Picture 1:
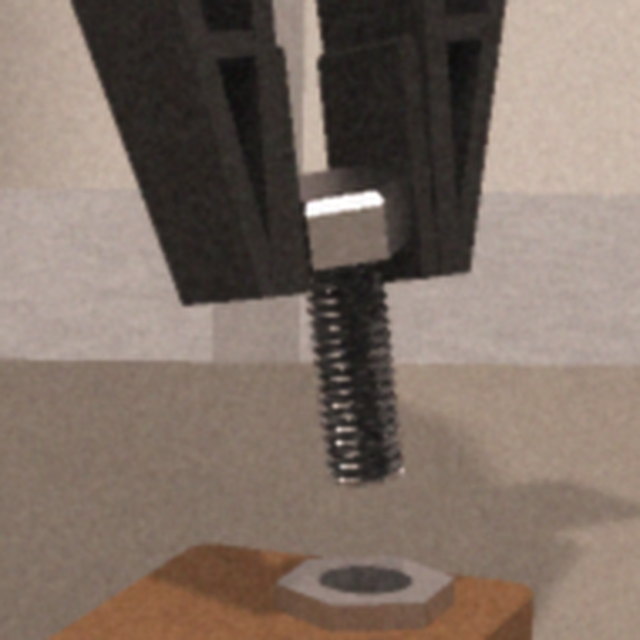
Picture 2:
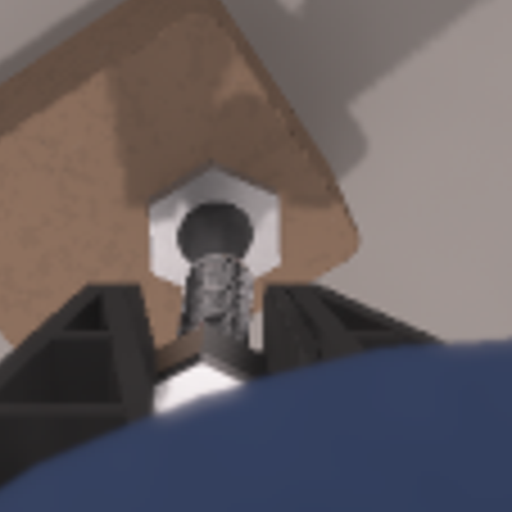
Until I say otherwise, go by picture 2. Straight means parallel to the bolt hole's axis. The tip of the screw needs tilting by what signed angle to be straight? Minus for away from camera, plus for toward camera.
+2.4°
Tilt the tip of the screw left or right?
Left
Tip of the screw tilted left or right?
Right
